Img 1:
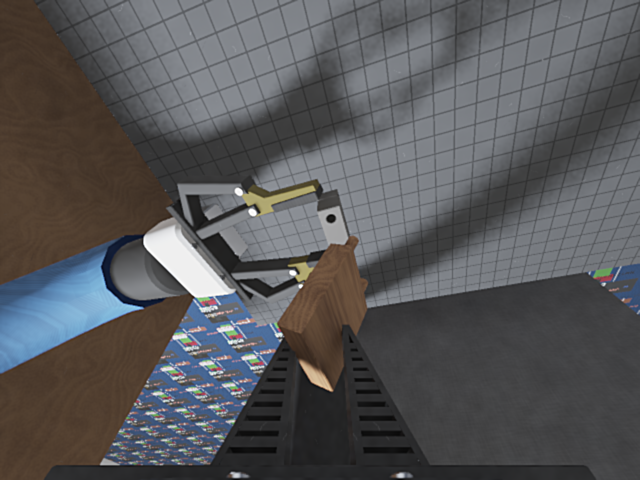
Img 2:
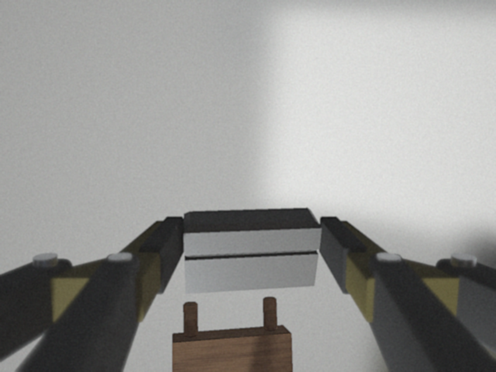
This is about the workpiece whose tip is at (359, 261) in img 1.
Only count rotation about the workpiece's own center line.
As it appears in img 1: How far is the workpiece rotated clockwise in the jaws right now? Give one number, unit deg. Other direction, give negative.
-17
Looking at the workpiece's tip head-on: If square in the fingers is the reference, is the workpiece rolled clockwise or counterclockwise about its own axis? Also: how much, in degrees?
Clockwise, 17 degrees
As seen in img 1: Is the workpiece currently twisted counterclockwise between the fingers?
Yes
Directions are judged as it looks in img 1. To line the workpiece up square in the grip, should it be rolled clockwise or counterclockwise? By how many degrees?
Clockwise, 17 degrees
